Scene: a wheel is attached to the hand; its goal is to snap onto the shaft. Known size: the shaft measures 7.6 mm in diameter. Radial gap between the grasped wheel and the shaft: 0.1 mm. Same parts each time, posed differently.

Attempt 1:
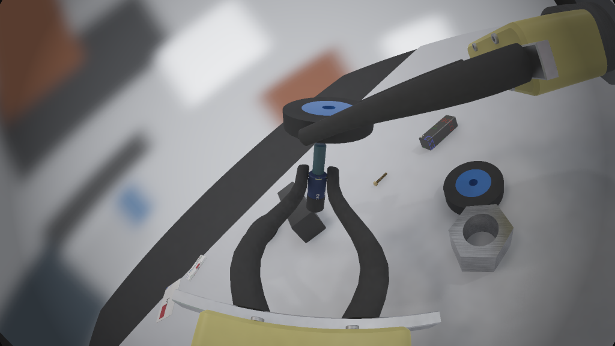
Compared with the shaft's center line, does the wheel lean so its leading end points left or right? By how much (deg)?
Right, 3 deg
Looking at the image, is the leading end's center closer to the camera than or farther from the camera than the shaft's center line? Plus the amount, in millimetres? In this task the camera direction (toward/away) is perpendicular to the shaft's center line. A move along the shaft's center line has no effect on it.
Farther, 1.2 mm
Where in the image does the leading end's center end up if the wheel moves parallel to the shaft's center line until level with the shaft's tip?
(326,143)

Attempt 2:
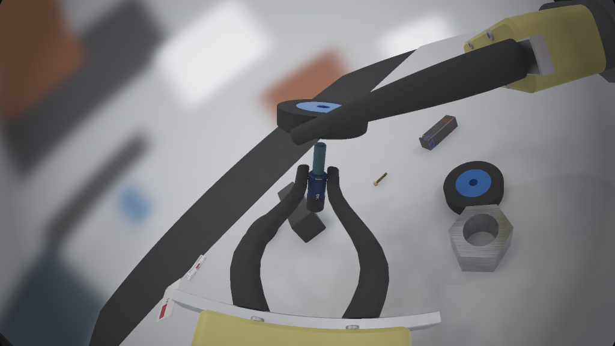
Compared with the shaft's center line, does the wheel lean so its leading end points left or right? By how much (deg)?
0 deg
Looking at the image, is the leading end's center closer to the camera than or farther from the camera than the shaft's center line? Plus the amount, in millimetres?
0.0 mm
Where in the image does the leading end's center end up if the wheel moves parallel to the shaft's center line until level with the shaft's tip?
(320,143)

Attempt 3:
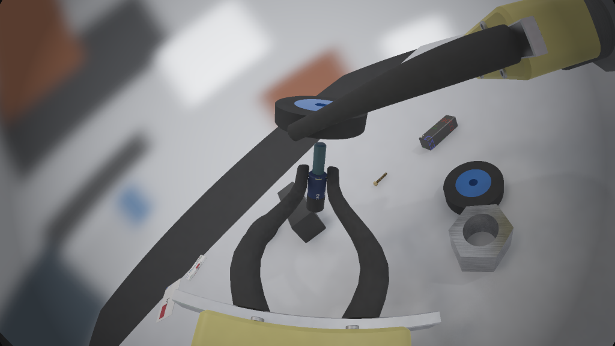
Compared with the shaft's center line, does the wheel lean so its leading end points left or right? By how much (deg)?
Left, 1 deg
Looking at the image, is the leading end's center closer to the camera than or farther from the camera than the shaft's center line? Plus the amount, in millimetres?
Farther, 0.5 mm
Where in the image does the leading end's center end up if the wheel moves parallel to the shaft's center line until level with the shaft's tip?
(318,143)

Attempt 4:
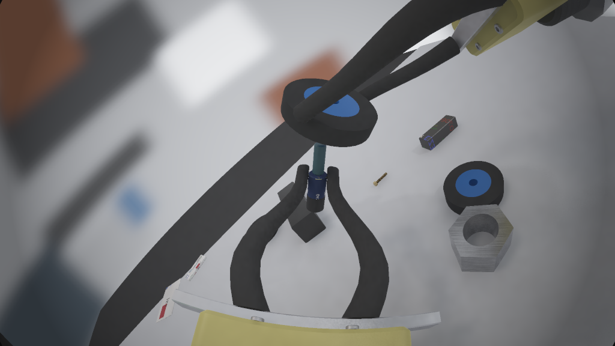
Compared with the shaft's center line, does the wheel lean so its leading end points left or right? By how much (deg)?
Left, 11 deg
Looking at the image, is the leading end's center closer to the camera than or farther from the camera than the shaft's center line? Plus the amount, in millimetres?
Closer, 2.5 mm
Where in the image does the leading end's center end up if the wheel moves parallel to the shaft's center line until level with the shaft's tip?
(324,145)

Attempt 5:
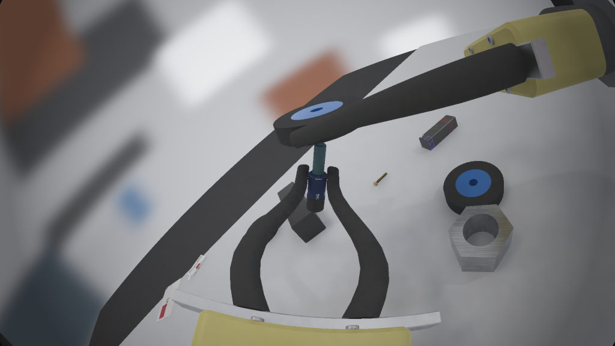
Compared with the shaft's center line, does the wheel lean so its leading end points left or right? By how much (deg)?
Right, 20 deg
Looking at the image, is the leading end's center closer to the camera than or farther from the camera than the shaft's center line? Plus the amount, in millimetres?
Farther, 0.1 mm
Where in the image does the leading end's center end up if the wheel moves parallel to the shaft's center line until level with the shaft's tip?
(320,143)

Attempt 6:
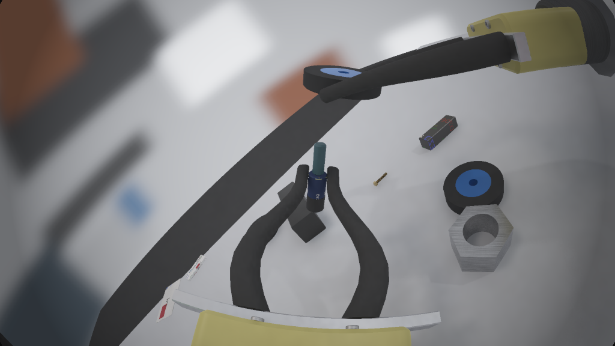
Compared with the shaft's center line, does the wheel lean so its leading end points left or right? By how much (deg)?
Left, 1 deg
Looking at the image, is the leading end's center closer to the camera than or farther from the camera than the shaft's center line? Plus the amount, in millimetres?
Farther, 27.2 mm
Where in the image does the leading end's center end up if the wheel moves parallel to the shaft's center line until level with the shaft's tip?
(337,132)

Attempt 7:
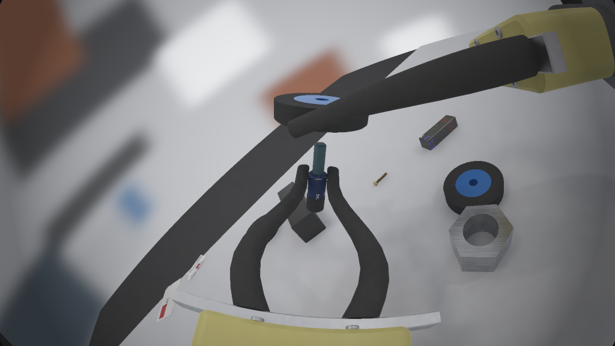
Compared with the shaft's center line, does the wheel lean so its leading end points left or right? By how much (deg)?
0 deg
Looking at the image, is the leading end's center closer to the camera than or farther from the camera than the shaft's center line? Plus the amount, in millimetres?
Closer, 3.4 mm
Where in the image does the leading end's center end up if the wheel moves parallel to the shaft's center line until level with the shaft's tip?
(318,145)

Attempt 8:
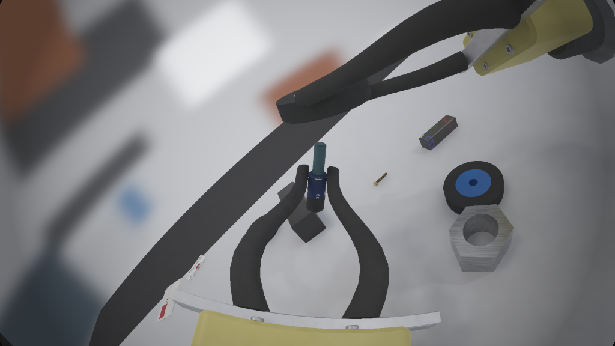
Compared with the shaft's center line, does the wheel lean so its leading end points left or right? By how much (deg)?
Right, 21 deg
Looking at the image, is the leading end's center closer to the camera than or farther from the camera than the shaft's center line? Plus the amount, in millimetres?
Closer, 0.2 mm
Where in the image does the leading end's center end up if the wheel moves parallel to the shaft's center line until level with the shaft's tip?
(323,143)
